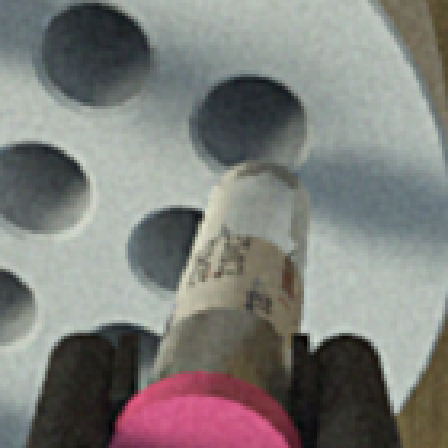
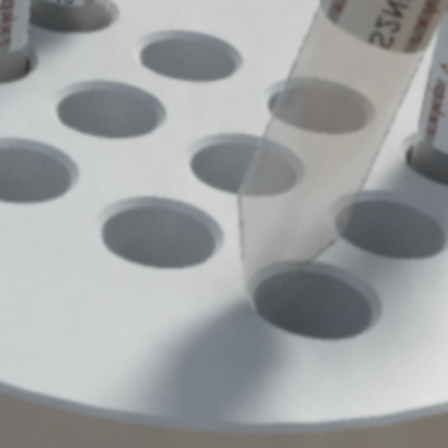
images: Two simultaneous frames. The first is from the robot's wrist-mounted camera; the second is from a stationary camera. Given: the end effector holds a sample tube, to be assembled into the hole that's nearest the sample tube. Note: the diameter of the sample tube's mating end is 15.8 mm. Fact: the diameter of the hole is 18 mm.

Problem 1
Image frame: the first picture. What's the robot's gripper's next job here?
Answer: Swing the sample tube's tail end 12° farther from the camera, pivoting on its tip. Shift the sample tube 3.6 mm left and 8.4 mm closer to the camera. Then slide it straight in.
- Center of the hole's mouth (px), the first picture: (251, 129)
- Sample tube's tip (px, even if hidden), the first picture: (266, 182)
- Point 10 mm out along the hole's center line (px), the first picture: (246, 159)
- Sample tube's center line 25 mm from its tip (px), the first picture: (255, 234)
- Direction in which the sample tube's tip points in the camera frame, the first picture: [0.10, -0.36, 0.93]
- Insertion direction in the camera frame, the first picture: [0.09, -0.54, 0.83]
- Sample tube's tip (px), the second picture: (255, 290)
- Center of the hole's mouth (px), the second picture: (314, 298)
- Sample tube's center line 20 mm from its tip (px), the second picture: (303, 181)
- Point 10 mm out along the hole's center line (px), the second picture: (324, 242)
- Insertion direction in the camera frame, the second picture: [-0.10, 0.87, 0.49]
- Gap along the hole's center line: 1.6 mm
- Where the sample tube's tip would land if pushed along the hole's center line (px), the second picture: (254, 298)
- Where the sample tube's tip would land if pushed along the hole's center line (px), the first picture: (267, 177)
